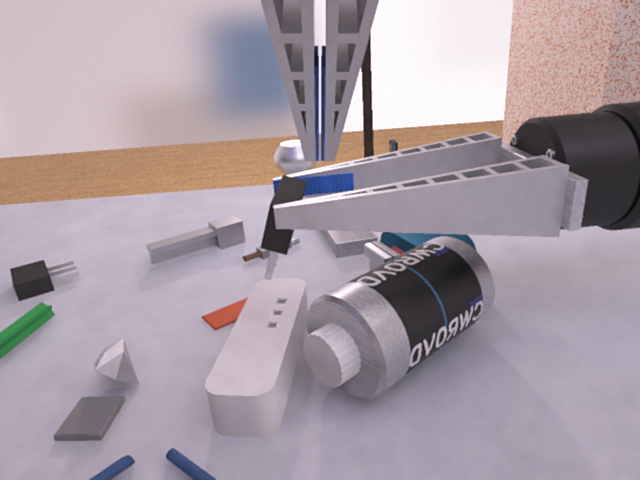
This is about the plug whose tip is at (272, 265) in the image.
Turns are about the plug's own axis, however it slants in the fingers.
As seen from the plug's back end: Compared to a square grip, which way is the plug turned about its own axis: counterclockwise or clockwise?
clockwise
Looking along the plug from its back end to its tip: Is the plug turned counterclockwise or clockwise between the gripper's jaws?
clockwise
